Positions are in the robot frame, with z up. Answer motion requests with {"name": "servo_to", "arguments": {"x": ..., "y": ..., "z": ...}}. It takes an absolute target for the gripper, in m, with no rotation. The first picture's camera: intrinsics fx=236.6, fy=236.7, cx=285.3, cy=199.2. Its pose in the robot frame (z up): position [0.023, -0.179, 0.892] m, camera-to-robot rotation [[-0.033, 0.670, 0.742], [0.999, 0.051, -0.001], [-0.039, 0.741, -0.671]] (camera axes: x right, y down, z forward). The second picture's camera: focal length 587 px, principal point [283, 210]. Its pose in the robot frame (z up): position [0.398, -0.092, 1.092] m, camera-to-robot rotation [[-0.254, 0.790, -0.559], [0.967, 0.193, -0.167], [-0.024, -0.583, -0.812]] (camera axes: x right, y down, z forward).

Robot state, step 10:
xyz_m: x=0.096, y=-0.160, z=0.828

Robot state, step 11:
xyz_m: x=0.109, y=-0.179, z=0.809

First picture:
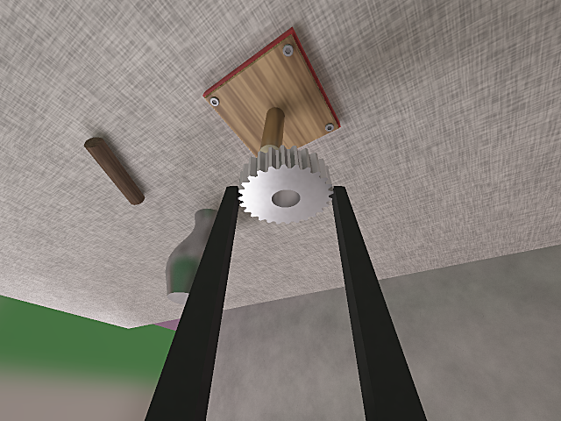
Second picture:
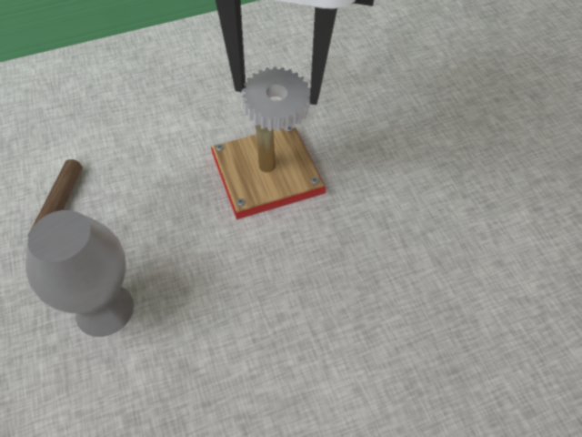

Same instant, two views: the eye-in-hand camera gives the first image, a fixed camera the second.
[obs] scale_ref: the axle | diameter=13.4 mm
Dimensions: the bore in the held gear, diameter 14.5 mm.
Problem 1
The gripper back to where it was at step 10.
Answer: {"name": "servo_to", "arguments": {"x": 0.096, "y": -0.160, "z": 0.828}}
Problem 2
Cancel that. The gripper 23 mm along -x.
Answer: {"name": "servo_to", "arguments": {"x": 0.086, "y": -0.179, "z": 0.809}}
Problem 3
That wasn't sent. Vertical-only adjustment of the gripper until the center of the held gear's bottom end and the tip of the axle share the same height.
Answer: {"name": "servo_to", "arguments": {"x": 0.109, "y": -0.179, "z": 0.786}}
